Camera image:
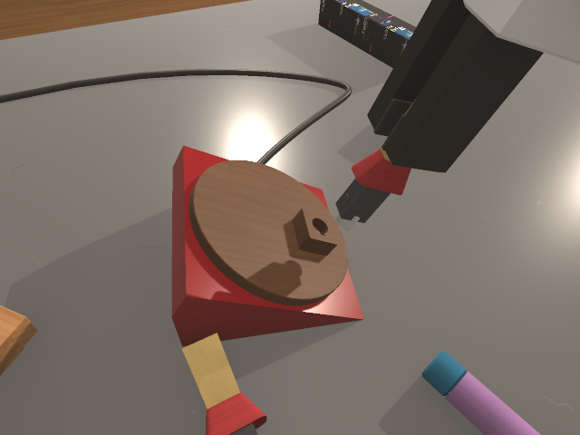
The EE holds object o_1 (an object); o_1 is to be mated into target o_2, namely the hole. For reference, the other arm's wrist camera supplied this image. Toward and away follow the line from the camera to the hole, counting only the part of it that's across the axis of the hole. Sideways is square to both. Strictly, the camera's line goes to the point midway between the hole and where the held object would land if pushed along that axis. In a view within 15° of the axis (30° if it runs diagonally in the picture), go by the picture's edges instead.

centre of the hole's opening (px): x=320, y=225
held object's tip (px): x=343, y=221
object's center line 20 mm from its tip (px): x=368, y=191
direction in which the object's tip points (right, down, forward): [-0.45, 0.64, 0.62]
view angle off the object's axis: 56°
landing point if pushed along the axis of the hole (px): x=326, y=238
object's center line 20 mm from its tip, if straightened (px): x=370, y=192
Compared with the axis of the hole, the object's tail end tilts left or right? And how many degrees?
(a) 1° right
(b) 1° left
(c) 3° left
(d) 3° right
c
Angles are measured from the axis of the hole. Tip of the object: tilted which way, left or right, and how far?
3° to the right
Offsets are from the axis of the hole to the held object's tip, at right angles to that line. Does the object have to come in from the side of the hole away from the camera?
No
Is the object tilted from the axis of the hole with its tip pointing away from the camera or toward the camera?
away
